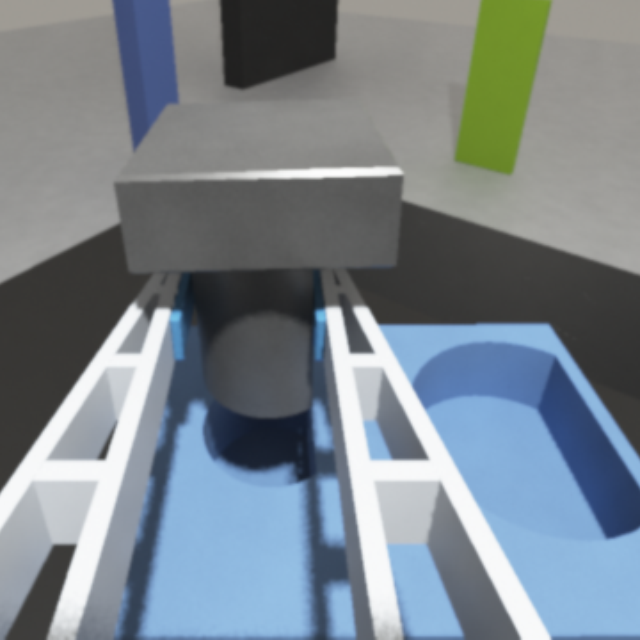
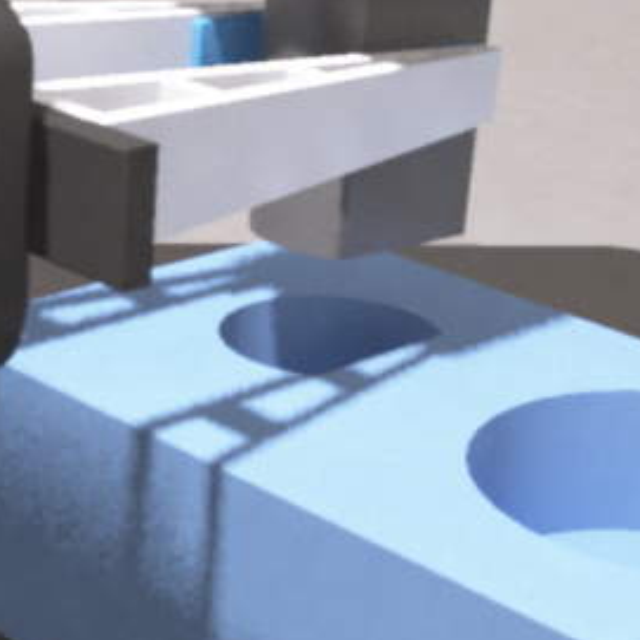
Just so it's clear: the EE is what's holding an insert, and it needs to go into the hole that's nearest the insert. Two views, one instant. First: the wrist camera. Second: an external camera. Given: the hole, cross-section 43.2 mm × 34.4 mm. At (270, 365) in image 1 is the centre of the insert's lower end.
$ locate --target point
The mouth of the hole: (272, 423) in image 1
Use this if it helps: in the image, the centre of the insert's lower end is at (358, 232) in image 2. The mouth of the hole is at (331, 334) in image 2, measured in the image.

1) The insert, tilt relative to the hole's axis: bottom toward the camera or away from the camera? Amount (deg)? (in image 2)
2.9° toward
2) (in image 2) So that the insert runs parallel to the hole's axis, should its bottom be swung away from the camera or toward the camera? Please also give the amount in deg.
2.9° away
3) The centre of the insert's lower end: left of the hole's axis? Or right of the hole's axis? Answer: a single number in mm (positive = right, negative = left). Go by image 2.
3.6
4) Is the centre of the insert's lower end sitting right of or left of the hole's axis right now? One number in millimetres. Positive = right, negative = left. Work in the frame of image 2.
3.6
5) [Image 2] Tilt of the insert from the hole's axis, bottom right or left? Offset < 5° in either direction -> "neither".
neither
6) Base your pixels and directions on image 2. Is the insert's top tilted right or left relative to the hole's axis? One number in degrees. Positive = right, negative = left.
0.9
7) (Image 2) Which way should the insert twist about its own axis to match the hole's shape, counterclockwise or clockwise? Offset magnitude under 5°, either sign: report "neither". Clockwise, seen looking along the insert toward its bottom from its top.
neither
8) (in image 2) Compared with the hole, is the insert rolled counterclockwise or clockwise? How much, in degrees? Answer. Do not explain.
0.0°
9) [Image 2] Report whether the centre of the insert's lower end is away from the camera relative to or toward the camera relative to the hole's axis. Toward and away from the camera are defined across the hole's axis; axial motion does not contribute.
away
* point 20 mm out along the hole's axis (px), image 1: (271, 377)
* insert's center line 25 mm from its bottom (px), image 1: (267, 297)
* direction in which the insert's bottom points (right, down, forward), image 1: [0.03, 0.90, 0.44]
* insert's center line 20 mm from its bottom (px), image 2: (368, 124)
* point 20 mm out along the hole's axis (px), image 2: (339, 232)
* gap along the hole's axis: 18.9 mm
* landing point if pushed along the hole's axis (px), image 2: (351, 327)
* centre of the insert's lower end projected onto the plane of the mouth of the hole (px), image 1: (271, 409)
